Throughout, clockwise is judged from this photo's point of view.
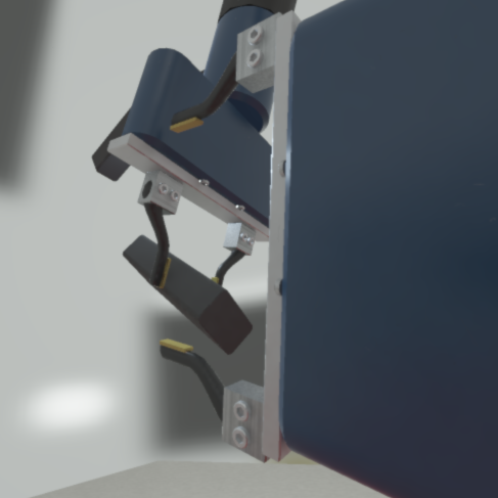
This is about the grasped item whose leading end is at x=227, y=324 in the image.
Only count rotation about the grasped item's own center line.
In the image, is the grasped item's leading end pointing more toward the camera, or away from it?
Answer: Toward
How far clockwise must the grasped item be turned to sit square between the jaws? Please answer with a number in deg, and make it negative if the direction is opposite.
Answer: -23
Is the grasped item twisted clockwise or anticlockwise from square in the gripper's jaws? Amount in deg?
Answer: Clockwise, 23°
